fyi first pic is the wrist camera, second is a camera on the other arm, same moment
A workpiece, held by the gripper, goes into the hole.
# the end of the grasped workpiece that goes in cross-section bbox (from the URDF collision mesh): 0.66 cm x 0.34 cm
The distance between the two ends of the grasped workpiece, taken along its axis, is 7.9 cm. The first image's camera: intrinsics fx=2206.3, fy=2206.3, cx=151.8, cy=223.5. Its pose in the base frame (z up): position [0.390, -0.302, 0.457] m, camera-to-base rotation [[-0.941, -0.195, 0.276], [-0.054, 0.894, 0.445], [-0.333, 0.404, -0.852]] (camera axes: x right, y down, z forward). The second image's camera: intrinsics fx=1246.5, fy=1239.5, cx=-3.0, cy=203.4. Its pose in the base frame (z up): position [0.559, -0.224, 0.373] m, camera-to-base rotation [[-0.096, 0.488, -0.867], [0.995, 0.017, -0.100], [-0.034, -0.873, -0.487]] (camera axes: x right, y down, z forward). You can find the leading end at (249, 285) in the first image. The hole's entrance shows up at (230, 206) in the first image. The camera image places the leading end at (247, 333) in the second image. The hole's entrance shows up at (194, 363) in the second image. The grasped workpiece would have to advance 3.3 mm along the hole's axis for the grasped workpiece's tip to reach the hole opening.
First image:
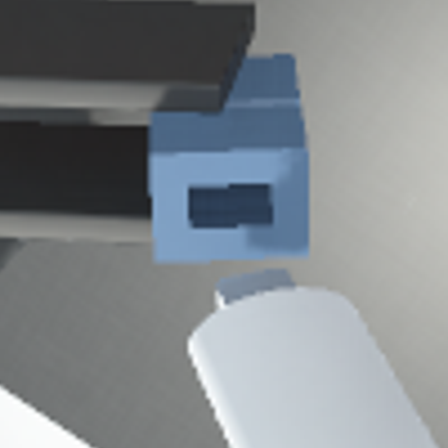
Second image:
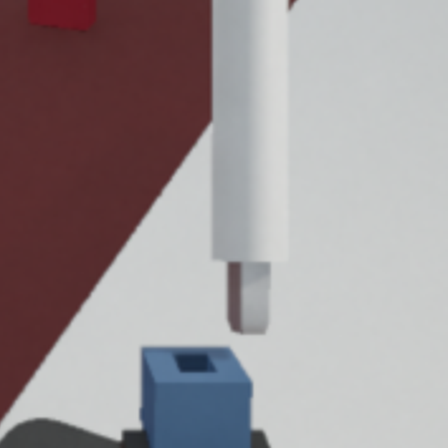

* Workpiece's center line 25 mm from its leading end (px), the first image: (323, 429)
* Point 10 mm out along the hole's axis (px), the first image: (233, 257)
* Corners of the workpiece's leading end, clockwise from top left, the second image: (231, 331), (252, 331), (264, 334), (242, 334)
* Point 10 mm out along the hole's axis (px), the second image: (196, 280)
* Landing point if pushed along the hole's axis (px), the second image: (246, 359)
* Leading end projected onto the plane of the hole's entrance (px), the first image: (247, 268)
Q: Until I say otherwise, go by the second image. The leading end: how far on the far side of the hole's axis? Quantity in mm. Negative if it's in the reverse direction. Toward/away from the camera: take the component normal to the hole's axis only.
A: 3
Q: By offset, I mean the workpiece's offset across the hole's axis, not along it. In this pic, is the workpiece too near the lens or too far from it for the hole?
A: Too far
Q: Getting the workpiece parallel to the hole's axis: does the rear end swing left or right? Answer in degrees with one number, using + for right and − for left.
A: 1
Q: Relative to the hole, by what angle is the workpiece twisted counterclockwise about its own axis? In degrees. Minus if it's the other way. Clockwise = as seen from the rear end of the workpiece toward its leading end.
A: 4
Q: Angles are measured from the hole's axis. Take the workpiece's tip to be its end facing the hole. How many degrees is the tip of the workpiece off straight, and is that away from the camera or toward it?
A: 11°, toward the camera
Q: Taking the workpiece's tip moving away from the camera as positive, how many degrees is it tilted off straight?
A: -11°
